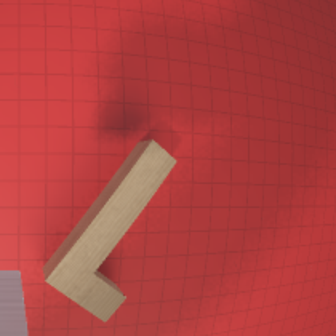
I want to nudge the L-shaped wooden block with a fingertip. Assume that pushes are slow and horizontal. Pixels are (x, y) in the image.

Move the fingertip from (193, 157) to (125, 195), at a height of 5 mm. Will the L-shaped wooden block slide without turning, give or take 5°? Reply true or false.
false
